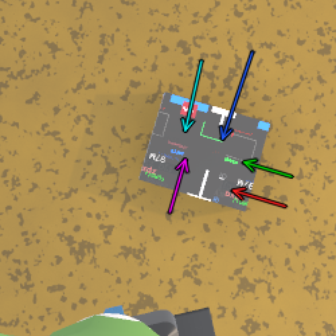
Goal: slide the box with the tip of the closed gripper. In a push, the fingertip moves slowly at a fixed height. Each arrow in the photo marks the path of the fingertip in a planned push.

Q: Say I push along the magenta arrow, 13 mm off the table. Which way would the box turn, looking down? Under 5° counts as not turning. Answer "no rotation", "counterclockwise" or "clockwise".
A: clockwise
